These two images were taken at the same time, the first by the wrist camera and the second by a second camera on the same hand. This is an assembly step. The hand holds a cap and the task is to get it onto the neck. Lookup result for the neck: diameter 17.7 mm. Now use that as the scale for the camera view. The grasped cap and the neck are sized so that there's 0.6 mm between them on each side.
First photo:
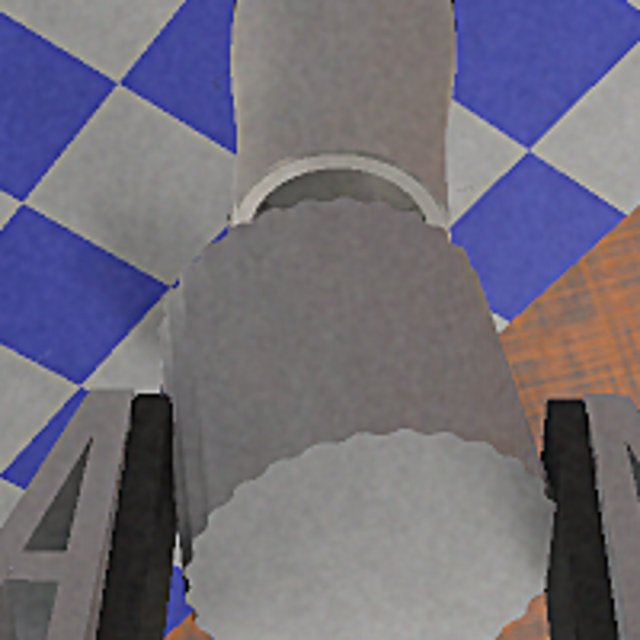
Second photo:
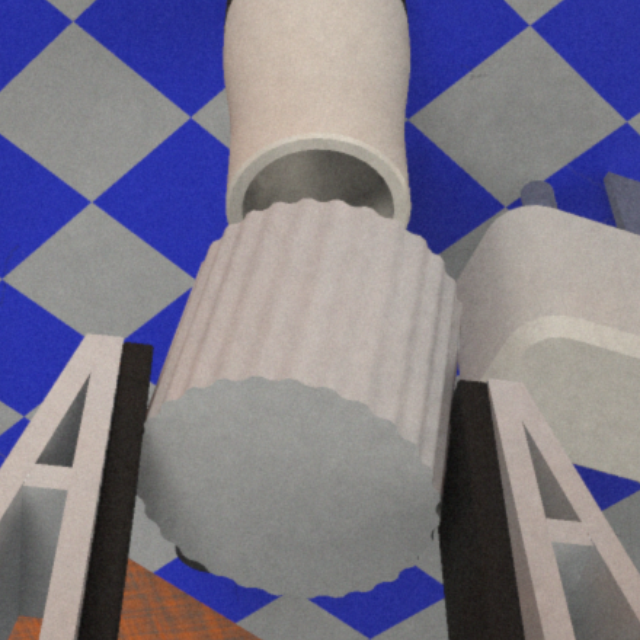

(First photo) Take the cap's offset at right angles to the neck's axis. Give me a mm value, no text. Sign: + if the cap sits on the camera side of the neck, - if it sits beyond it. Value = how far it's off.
1.5
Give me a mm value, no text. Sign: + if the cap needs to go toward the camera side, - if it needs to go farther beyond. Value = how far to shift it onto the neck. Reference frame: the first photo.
-1.5
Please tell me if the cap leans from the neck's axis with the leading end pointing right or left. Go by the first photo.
Left
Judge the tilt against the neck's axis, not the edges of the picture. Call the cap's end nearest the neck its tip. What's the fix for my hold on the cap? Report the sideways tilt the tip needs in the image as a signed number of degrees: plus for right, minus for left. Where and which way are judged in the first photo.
10°
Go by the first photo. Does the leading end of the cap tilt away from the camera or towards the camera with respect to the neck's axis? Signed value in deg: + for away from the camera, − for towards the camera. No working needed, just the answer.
-1
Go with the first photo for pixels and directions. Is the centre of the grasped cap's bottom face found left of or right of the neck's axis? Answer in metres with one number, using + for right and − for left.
-0.0011
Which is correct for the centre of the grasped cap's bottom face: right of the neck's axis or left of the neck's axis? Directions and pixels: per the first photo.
Left
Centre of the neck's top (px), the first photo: (339, 242)
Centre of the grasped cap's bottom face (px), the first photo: (322, 328)
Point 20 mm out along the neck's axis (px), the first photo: (335, 419)
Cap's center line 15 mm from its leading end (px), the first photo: (355, 478)
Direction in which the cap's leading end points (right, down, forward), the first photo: [-0.14, -0.61, 0.78]
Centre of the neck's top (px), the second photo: (318, 211)
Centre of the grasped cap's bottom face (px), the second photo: (327, 308)
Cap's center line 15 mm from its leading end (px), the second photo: (299, 425)
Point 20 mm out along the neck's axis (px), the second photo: (319, 357)
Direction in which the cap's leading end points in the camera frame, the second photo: [0.19, -0.57, 0.80]
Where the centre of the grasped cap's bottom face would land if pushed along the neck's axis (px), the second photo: (326, 225)
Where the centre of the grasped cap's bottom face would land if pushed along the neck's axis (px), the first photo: (326, 227)
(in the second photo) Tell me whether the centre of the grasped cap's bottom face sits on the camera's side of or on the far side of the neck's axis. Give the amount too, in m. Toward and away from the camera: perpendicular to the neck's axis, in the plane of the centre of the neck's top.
0.0017 m to the far side
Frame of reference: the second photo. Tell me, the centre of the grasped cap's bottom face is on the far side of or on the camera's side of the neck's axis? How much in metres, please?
0.0017 m to the far side
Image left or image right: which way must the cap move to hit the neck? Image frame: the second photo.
Image left
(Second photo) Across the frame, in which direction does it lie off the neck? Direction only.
right
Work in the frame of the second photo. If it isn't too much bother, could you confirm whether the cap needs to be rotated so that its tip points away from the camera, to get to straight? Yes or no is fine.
No
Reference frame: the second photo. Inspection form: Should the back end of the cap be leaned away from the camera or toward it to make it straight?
The back end should be leaned 3° away from the camera.
